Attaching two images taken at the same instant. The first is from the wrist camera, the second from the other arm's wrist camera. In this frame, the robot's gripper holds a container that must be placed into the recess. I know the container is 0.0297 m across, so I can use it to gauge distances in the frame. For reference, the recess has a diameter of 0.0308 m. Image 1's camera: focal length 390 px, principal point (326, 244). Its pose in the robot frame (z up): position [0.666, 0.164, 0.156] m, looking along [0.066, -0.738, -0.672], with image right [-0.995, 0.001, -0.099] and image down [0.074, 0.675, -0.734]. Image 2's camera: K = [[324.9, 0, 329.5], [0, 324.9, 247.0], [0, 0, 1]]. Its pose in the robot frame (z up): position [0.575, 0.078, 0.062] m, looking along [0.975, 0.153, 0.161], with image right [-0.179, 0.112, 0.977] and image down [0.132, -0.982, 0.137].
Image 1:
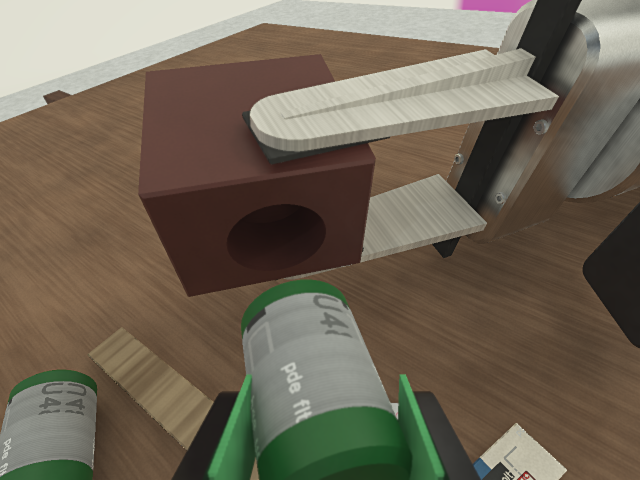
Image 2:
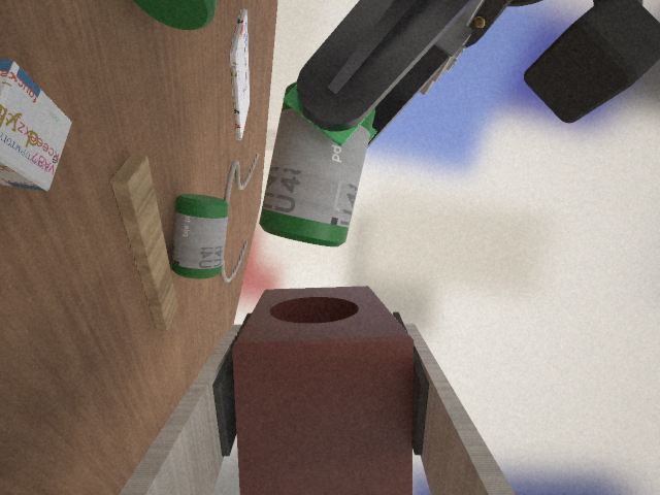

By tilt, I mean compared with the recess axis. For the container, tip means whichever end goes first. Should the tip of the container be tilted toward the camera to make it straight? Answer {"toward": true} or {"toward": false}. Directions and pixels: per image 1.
{"toward": true}
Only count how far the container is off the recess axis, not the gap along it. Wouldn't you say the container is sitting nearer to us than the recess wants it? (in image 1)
No
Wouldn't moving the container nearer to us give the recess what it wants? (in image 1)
Yes
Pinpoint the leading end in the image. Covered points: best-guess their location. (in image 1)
(294, 315)
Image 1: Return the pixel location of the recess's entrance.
(277, 240)
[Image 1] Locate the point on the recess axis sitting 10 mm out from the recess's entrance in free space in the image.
(283, 266)
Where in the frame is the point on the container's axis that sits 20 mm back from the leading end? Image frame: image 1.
(311, 376)
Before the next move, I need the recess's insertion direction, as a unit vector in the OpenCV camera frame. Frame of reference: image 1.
[-0.25, -0.75, 0.61]
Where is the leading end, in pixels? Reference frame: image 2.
(301, 238)
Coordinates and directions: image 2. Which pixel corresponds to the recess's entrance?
(314, 308)
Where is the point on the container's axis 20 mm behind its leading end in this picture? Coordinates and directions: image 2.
(314, 179)
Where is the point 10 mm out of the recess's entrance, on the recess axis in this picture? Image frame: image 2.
(313, 280)
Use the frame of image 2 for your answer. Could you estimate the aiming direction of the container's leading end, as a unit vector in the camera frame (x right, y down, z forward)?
[-0.22, 0.97, 0.10]
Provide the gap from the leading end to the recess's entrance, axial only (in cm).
2.47
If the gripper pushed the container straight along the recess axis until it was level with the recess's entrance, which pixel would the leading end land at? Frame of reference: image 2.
(303, 308)
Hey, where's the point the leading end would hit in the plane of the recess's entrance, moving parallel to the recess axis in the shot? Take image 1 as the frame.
(278, 247)
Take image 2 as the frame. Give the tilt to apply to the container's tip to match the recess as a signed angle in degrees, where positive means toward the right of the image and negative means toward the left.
+14°
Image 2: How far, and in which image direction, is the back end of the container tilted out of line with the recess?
14° to the right
